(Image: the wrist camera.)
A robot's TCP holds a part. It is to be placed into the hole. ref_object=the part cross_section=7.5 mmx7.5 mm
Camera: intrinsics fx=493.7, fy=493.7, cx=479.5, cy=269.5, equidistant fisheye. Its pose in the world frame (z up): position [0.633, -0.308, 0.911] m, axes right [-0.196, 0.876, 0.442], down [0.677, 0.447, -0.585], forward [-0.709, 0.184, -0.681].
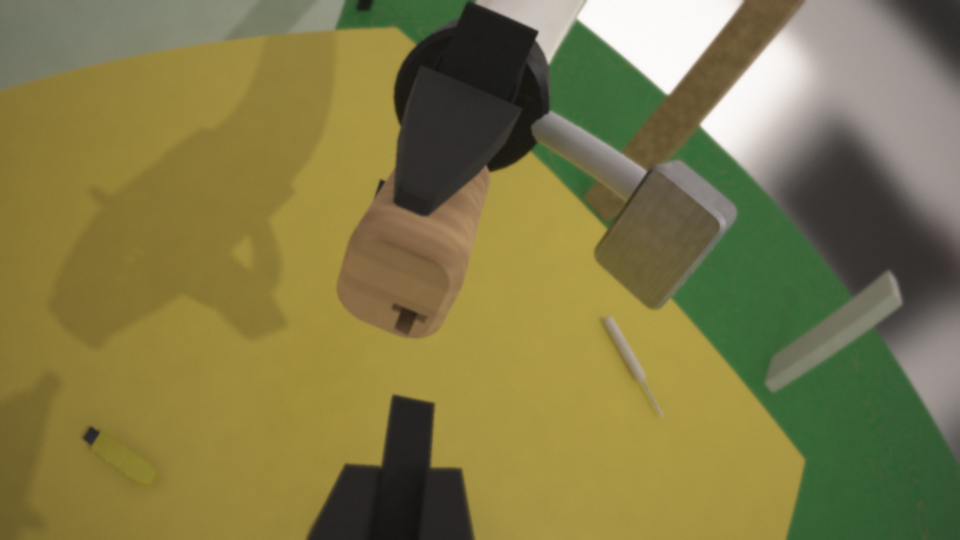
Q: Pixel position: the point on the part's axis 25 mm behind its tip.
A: (396, 538)

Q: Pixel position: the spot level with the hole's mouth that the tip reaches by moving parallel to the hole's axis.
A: (436, 321)

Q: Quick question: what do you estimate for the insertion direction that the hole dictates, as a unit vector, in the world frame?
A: [-0.99, 0.00, -0.13]

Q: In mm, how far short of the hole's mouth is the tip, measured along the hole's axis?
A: 23.7 mm

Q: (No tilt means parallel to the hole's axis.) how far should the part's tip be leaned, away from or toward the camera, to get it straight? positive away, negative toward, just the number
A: -5°

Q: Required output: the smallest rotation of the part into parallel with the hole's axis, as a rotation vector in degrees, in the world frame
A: [1, 6, -6]

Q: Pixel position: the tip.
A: (409, 410)

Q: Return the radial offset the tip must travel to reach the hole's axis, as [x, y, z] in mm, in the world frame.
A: [0.5, -5.6, -4.0]

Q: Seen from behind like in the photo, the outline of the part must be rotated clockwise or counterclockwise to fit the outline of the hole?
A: clockwise

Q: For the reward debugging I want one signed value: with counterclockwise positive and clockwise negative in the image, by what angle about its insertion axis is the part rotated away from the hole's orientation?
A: 6°

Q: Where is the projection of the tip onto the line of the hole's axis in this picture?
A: (374, 408)

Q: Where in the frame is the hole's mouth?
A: (405, 321)

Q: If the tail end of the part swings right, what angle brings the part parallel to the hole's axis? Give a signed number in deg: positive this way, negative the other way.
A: -7

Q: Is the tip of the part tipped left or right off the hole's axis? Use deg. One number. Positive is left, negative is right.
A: 7

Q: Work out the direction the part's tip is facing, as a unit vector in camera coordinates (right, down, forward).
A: [-0.01, -0.57, 0.82]

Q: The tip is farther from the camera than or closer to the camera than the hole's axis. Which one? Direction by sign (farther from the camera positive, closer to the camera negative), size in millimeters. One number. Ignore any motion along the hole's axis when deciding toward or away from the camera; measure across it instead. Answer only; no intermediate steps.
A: -3.0

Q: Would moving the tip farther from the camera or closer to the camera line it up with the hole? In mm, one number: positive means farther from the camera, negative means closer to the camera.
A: 3.0
